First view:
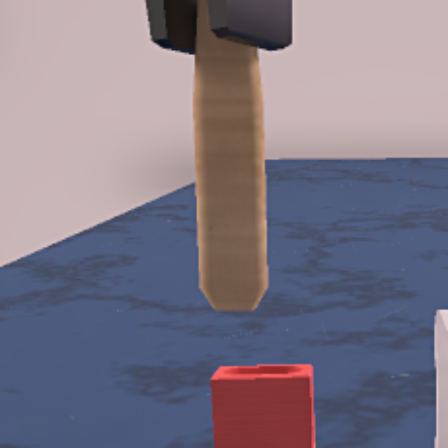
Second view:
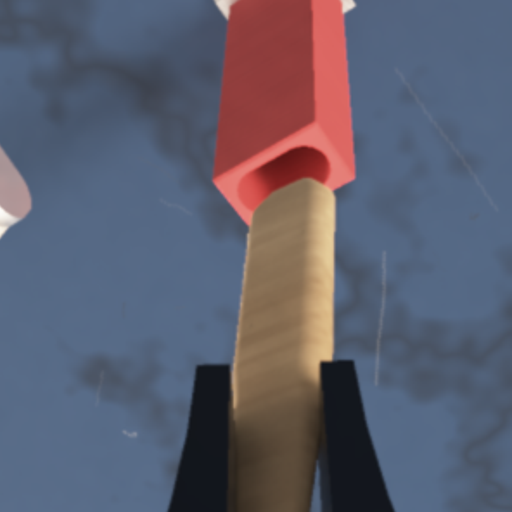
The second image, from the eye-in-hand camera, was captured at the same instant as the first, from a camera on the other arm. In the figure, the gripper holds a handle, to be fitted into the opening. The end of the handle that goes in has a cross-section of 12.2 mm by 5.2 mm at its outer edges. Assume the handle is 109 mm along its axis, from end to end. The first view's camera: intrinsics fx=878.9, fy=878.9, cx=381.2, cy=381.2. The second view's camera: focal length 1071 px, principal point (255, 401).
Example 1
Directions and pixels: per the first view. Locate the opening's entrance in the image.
(263, 370)
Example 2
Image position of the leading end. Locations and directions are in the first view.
(234, 309)
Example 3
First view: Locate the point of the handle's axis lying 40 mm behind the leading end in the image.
(227, 76)
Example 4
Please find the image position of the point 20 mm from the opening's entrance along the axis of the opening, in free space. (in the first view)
(258, 263)
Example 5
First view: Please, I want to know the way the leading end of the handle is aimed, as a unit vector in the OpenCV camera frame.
[-0.01, 0.97, 0.22]
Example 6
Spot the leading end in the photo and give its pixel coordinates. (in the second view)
(293, 193)
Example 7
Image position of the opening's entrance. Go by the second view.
(283, 180)
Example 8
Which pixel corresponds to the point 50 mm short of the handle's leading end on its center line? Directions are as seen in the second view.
(276, 460)
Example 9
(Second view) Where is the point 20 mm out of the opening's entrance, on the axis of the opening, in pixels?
(282, 262)
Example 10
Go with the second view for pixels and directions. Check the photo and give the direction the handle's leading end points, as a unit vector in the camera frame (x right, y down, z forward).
[0.06, -0.69, 0.72]
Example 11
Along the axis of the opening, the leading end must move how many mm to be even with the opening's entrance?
12.1 mm
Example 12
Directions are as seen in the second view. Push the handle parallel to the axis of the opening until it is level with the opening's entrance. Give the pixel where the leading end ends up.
(293, 147)
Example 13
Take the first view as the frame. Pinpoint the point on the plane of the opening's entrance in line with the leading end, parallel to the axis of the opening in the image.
(237, 375)
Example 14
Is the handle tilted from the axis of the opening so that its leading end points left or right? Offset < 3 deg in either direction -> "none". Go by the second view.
none
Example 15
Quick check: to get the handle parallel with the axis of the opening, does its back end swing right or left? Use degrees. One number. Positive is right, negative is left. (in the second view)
2
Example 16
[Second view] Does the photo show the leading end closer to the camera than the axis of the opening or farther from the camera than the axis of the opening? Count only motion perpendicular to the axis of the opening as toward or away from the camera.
closer
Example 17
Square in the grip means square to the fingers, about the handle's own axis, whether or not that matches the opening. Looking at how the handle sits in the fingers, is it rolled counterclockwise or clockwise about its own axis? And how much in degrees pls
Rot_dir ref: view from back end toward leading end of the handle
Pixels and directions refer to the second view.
counterclockwise, 28 deg
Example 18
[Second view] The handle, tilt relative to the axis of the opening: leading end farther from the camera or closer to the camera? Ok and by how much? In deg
farther, 1 deg
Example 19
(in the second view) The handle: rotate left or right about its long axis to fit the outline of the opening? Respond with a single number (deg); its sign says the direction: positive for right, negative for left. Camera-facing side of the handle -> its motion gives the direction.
-4
